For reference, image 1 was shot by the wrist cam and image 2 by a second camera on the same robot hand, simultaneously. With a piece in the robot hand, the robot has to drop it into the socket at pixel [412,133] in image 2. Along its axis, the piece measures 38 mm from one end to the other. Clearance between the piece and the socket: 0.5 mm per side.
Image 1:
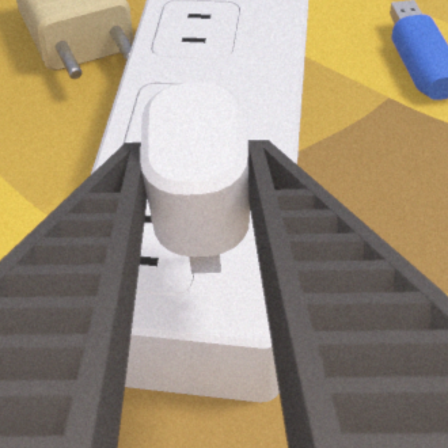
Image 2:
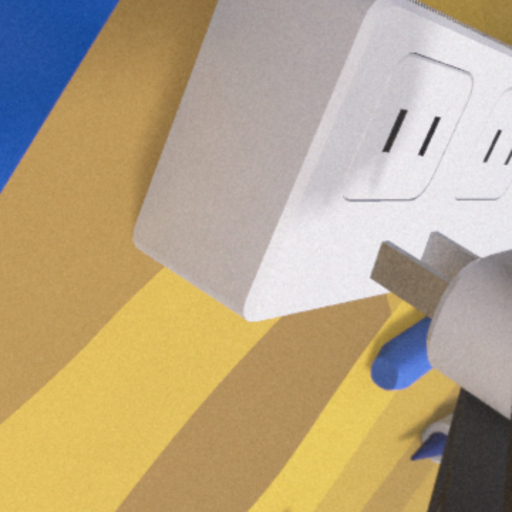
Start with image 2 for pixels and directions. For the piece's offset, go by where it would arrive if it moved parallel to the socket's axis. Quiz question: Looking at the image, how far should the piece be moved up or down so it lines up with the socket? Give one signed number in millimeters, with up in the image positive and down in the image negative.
+17.1 mm

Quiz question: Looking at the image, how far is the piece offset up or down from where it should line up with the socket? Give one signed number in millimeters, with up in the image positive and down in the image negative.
-17.1 mm

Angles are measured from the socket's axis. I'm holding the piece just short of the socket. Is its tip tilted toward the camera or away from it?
Away from the camera.

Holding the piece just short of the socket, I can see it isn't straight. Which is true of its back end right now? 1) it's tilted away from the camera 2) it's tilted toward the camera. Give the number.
2

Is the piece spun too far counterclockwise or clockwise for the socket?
Counterclockwise

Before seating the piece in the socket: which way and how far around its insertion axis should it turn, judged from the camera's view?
clockwise 9°

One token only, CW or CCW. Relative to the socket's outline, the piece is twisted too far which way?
CCW

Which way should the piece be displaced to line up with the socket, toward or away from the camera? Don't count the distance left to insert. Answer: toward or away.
away

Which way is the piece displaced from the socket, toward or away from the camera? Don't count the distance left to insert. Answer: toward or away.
toward

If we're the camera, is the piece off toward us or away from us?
toward us
